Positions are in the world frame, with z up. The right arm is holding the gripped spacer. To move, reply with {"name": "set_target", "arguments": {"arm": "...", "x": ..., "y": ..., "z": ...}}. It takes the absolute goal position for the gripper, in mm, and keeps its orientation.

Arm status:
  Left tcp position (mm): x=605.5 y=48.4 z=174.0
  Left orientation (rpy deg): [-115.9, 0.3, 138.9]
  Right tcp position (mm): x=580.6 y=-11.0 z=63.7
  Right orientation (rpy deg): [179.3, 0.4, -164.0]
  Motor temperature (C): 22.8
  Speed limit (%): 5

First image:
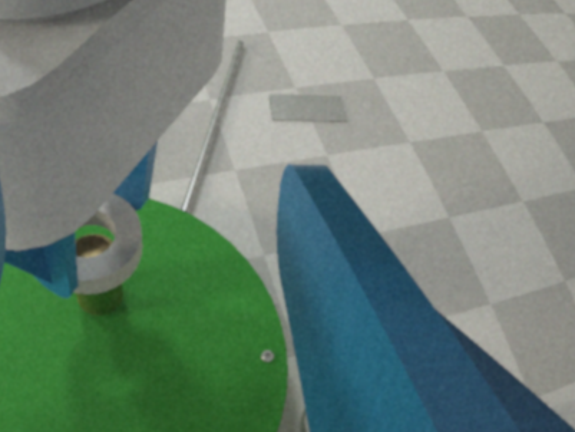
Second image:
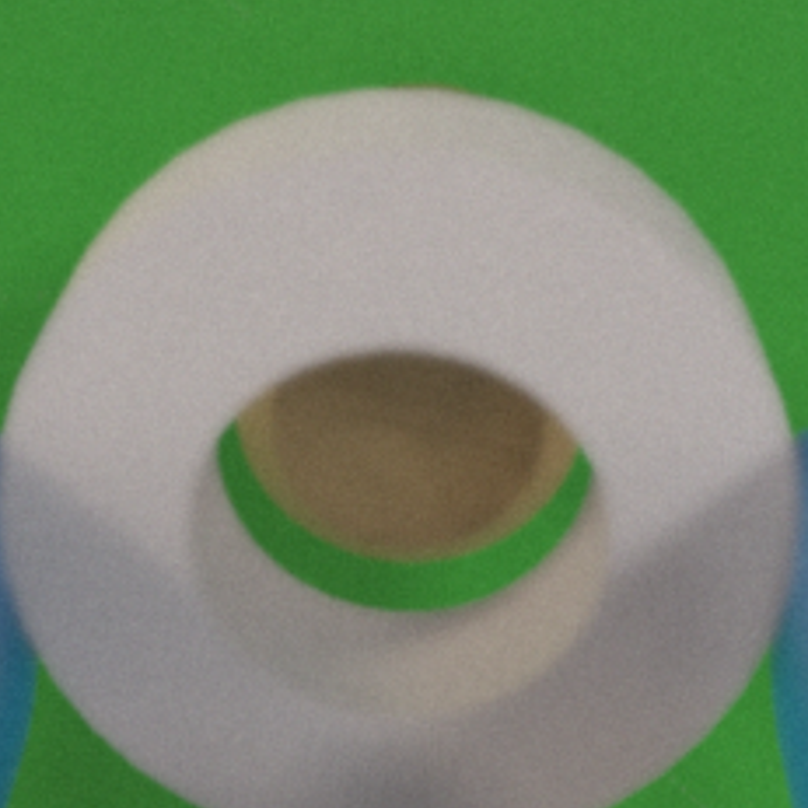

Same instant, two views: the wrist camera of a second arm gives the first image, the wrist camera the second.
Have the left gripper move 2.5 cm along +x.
{"name": "set_target", "arguments": {"arm": "left", "x": 630.5, "y": 48.4, "z": 174.0}}

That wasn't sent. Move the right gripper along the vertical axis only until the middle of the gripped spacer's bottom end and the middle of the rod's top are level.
{"name": "set_target", "arguments": {"arm": "right", "x": 580.6, "y": -11.0, "z": 60.9}}
